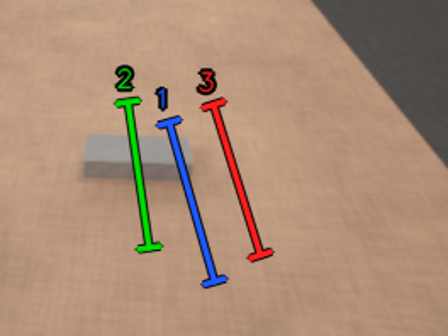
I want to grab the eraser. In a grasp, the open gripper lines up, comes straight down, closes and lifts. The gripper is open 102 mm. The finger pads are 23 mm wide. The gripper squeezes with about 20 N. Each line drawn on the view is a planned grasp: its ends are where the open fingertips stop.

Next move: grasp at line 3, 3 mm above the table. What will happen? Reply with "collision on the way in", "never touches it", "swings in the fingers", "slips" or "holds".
never touches it
